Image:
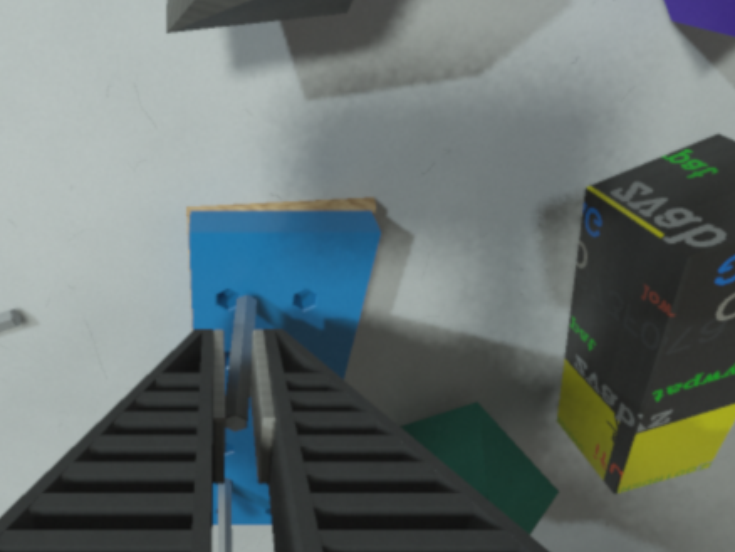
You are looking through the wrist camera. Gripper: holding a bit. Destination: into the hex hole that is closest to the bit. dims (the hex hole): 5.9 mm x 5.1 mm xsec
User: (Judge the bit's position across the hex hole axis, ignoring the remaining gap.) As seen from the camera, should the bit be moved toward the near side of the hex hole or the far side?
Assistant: far

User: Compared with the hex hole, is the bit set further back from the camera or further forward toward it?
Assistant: Further forward

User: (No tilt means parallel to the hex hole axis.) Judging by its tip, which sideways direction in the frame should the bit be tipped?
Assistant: Left

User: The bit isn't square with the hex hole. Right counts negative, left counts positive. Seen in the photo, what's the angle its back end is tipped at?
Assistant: 5.4°

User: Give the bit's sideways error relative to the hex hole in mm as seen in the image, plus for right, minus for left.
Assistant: +4 mm

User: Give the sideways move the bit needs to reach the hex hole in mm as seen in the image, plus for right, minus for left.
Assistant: -4 mm
